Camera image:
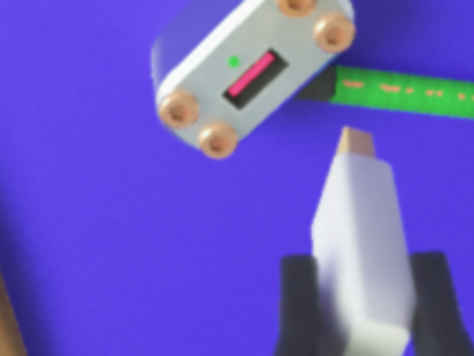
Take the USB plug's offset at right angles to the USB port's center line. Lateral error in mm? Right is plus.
10.5 mm
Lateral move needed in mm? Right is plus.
-10.5 mm
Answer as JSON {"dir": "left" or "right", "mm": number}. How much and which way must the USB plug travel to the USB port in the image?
{"dir": "left", "mm": 10.5}
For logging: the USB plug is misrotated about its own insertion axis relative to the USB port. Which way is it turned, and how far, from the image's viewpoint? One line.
counterclockwise 30 degrees
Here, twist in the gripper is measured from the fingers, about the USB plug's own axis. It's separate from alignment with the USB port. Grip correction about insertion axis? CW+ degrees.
-17°
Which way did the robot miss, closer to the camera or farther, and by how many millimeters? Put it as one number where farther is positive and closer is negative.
+4.5 mm
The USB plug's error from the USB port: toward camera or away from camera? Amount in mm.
Away from camera, 4.5 mm.
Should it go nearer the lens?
Yes
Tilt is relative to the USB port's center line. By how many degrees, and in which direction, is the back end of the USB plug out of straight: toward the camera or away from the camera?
9°, toward the camera
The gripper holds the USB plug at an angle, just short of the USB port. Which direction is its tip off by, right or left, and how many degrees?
Right, 6 degrees
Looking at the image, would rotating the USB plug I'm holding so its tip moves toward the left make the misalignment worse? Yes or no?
No
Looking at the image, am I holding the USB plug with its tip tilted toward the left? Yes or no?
No
